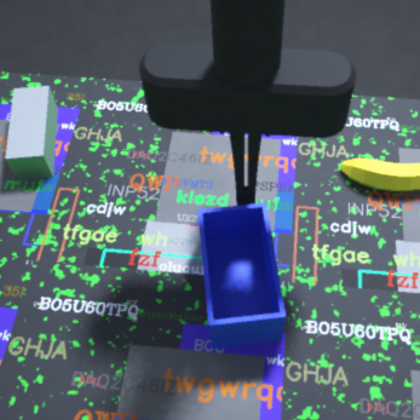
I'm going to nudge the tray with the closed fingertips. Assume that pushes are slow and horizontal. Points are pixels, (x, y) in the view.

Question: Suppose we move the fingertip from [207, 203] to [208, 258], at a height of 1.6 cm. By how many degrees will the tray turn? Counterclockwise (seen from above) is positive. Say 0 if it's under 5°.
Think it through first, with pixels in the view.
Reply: In the view, it goes mostly down.
The center of mass is at [239, 277].
The push's line passes left of the center of mass.
Pushing down, left of the center of mass, turns it counterclockwise.
Answer: 11
